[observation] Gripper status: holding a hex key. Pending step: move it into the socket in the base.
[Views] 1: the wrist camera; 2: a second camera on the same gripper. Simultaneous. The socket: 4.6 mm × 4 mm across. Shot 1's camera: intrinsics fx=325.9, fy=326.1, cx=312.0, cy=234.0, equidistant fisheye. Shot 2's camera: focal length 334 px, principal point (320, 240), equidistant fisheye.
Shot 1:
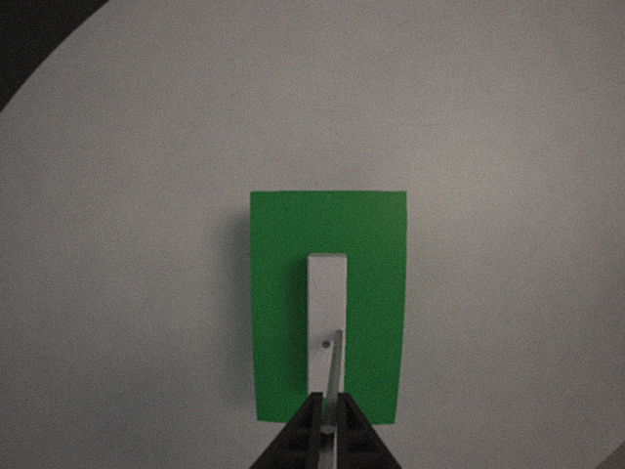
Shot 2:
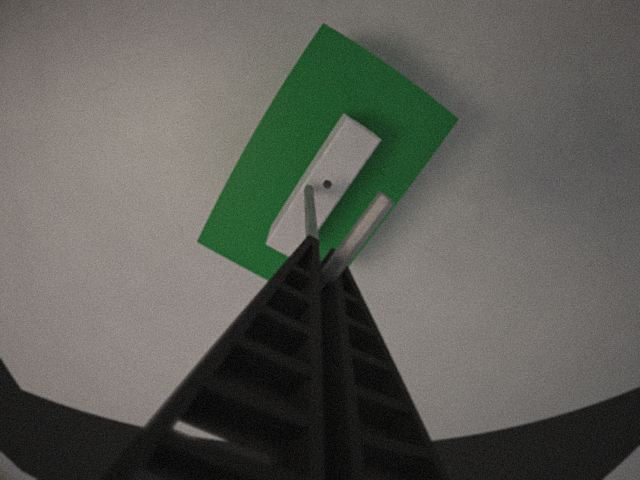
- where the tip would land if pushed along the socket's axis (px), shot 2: (308, 188)
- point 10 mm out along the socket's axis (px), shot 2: (328, 190)

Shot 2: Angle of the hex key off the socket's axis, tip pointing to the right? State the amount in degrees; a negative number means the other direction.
-2.9

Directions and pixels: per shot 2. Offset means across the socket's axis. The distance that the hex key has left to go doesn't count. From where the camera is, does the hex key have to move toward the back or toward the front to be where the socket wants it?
front
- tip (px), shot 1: (339, 332)
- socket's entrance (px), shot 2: (327, 184)

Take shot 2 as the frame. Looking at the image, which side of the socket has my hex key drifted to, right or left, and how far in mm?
Left, 8.9 mm
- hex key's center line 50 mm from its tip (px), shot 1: (334, 379)
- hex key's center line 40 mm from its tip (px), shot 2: (310, 222)
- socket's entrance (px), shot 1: (326, 344)
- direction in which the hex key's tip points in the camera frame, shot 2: [-0.05, -0.45, 0.89]
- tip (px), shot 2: (308, 188)
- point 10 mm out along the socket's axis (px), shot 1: (325, 352)
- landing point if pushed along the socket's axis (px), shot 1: (339, 332)
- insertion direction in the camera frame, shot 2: [0.00, -0.44, 0.90]
